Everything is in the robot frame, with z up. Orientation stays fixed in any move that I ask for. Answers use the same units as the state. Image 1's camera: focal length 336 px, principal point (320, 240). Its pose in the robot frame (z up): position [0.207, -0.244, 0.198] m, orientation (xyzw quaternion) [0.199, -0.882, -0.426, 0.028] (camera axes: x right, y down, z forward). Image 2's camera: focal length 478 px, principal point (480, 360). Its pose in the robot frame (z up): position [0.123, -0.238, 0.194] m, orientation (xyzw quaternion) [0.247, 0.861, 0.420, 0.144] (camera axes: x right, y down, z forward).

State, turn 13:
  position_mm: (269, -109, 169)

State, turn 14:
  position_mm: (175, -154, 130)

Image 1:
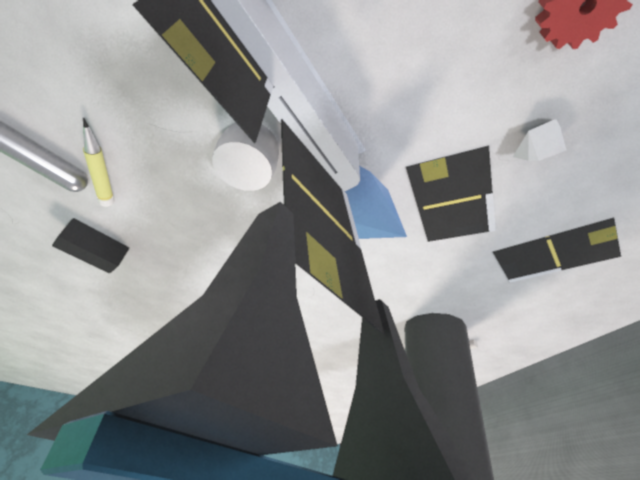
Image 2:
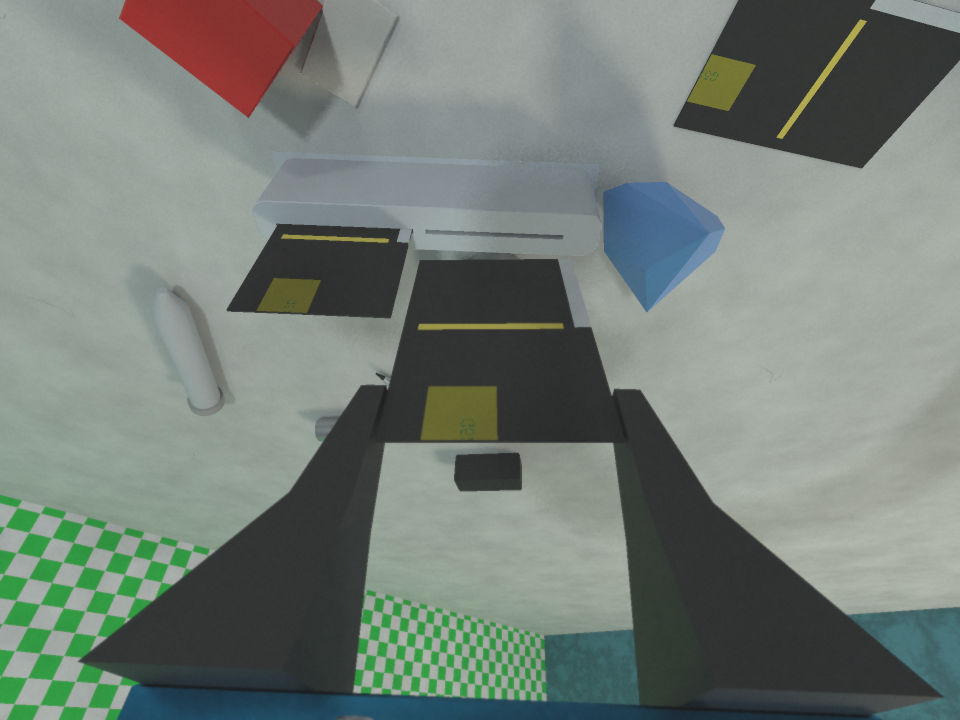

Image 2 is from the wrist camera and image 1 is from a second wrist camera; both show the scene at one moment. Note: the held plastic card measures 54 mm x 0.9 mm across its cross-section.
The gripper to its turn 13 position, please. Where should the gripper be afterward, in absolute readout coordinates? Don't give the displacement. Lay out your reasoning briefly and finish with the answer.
Now at (175, -154, 130)
Move by (94, 45, 39)
x: 175 + 94 = 269
y: -154 + 45 = -109
z: 130 + 39 = 169
Answer: (269, -109, 169)

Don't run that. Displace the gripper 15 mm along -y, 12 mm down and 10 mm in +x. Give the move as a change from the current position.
(10, -15, -12)

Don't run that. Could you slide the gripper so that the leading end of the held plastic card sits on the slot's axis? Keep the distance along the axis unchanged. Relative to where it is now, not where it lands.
(3, 4, 0)
